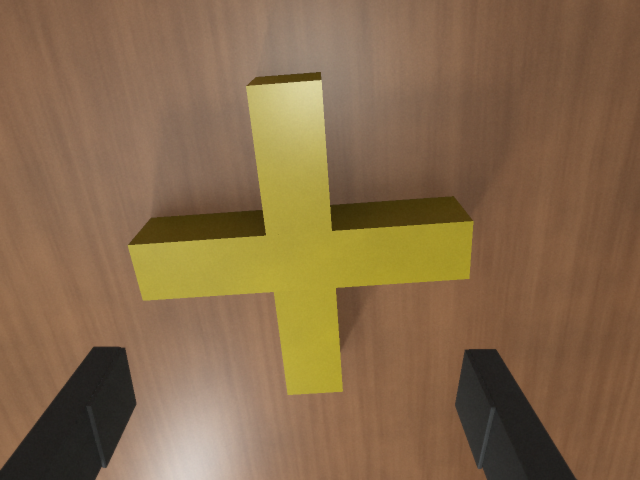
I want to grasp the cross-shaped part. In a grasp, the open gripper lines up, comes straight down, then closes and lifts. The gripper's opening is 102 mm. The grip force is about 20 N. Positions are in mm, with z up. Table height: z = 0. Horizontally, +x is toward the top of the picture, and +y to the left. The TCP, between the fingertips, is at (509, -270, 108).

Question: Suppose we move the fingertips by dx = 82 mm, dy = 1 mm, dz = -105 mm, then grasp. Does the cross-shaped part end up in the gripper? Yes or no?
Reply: Yes

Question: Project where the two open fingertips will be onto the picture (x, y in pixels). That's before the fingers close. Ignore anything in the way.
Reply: (183, 65) and (415, 68)

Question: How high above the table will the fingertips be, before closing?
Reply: 3 mm

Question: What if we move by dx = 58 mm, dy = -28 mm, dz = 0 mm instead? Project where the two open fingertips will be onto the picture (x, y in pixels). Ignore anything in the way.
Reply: (202, 198) and (596, 202)

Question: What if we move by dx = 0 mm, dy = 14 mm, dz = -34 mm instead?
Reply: (127, 314) and (398, 316)

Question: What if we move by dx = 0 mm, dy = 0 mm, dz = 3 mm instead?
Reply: (128, 382) and (461, 383)

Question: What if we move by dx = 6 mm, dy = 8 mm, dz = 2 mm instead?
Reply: (97, 365) and (436, 367)
